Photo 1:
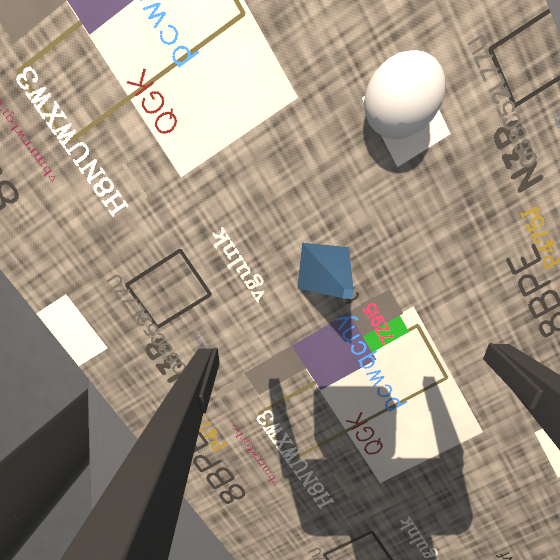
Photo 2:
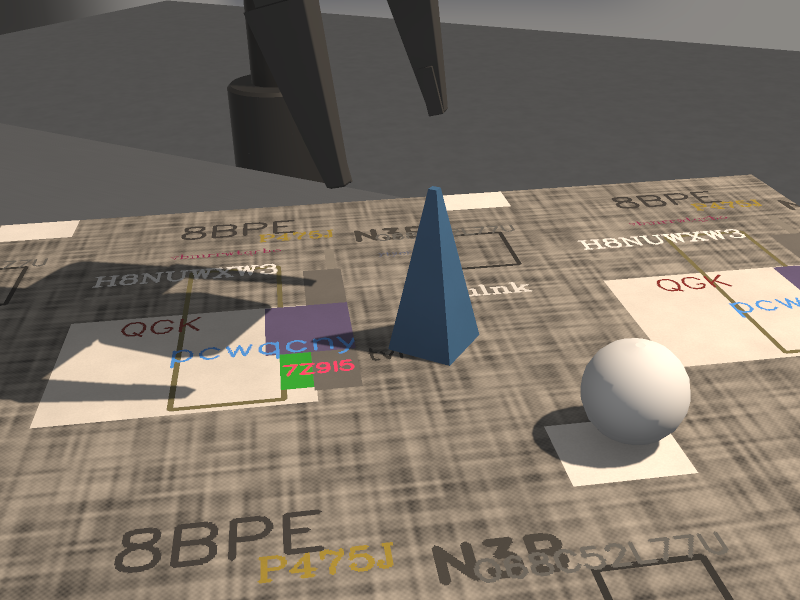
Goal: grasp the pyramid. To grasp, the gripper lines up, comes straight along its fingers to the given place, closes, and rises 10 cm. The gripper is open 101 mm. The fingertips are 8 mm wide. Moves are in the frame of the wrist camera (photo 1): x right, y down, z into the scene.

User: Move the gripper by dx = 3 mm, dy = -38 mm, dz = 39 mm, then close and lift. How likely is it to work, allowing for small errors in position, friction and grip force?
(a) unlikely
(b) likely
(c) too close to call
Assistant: c

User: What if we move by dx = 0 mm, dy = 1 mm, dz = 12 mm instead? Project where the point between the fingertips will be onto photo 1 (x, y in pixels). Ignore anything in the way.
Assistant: (344, 349)

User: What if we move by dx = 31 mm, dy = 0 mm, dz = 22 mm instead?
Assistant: (406, 340)

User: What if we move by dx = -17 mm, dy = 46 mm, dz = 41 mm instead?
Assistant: (298, 420)

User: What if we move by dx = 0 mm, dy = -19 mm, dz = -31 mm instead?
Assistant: (380, 313)
